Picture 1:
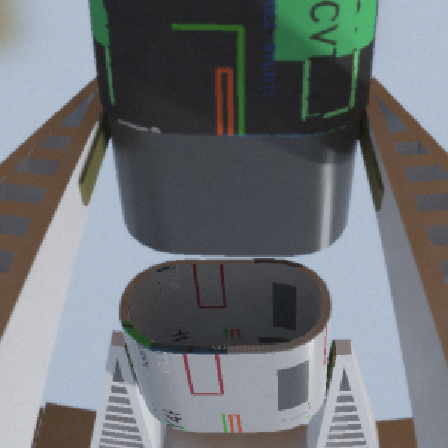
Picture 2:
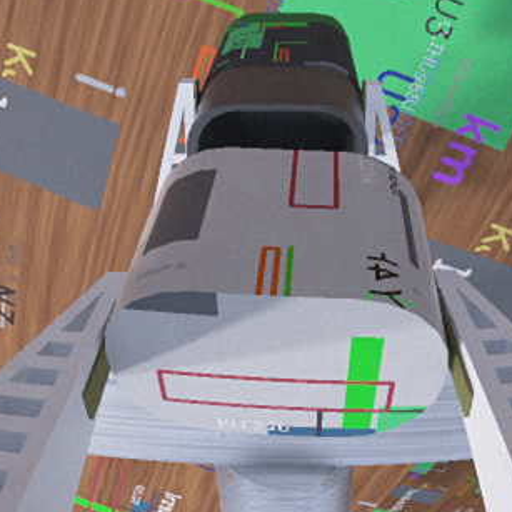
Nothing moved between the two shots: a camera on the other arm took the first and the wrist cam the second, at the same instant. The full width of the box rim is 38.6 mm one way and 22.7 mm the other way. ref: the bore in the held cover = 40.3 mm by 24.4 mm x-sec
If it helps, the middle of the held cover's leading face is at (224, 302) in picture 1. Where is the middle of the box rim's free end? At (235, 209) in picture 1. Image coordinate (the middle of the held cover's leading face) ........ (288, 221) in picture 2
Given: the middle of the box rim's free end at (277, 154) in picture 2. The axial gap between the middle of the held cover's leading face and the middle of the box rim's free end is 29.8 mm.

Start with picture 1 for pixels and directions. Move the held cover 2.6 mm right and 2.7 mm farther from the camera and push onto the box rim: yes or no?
No. That move goes the wrong way. Swing the held cover's rear end 2 degrees left and 4 degrees farther from the camera, pivoting on its leading end. Shift the held cover 2.6 mm right and 2.7 mm closer to the camera. Then slide it straight on.
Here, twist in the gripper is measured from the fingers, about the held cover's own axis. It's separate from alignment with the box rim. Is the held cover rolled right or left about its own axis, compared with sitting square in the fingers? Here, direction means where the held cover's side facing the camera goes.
Right
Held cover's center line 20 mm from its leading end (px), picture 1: (230, 356)
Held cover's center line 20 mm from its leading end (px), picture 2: (280, 305)
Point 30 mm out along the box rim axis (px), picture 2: (271, 234)
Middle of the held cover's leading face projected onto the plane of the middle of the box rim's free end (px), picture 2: (290, 143)
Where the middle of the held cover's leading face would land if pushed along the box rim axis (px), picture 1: (220, 200)
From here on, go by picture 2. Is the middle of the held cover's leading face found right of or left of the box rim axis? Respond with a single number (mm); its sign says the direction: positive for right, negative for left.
2.7
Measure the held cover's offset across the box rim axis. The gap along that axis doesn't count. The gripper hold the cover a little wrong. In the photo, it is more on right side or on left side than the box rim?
Right side
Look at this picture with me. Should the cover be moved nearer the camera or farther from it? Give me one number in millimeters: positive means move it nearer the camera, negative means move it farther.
-2.6 mm
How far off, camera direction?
2.6 mm too close to the camera.
